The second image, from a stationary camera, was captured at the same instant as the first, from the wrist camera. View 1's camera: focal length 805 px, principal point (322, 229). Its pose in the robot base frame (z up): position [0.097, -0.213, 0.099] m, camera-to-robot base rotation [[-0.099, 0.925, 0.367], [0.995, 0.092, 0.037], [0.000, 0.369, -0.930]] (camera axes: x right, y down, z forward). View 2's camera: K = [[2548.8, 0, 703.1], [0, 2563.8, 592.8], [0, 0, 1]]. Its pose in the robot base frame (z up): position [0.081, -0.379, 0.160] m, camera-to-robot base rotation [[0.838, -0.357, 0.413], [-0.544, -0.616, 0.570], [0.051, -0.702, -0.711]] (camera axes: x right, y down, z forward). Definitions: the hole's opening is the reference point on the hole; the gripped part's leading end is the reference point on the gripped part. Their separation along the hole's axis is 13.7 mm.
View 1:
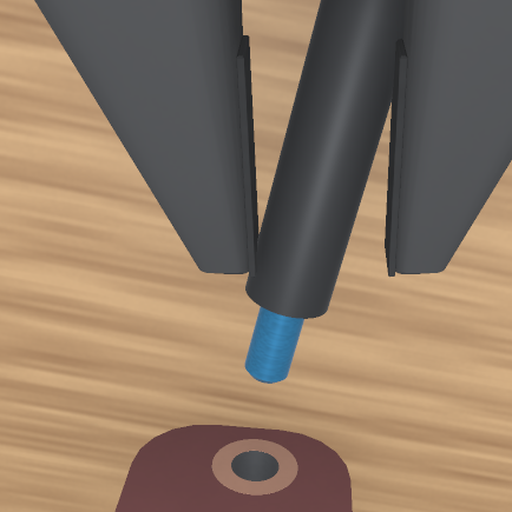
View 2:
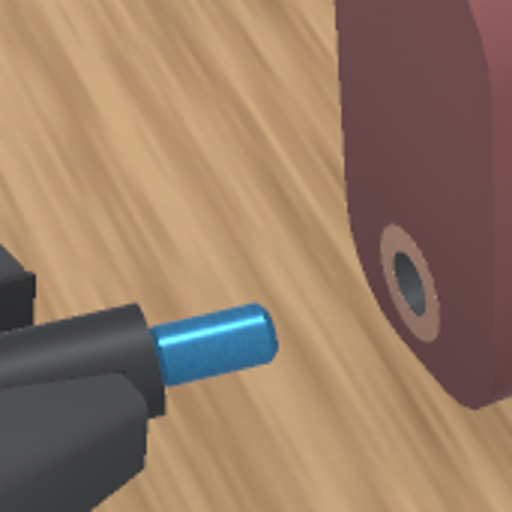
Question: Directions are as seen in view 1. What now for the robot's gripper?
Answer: Swing the gripped part's tail end 10 deg left, pivoting on its leading end. Then slide it straight in.

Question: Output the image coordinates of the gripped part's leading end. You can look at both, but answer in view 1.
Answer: (264, 374)

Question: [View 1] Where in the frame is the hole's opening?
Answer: (255, 465)

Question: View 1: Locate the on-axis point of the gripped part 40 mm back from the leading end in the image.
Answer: (354, 58)

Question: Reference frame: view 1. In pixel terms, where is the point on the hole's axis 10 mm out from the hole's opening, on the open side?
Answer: (260, 400)

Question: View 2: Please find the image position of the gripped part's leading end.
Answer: (271, 330)

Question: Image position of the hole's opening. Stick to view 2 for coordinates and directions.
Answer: (410, 283)

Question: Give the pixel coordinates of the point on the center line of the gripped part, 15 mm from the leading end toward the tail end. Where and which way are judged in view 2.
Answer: (105, 369)

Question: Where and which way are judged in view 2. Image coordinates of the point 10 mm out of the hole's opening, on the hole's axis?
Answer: (311, 318)

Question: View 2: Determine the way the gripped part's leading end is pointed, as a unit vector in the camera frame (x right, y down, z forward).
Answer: [0.92, -0.26, 0.31]

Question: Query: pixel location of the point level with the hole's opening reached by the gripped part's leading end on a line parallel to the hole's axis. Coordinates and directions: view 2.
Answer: (408, 282)

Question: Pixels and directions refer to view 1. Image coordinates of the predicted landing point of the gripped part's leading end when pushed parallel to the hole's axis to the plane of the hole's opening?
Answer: (257, 465)

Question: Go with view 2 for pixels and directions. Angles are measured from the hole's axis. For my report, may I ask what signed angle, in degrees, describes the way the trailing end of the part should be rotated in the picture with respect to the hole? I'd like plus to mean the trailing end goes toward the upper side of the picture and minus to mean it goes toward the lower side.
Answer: -6°

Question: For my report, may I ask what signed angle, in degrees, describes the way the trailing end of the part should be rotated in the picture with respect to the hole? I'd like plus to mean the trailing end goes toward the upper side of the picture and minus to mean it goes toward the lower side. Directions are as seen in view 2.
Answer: -6°
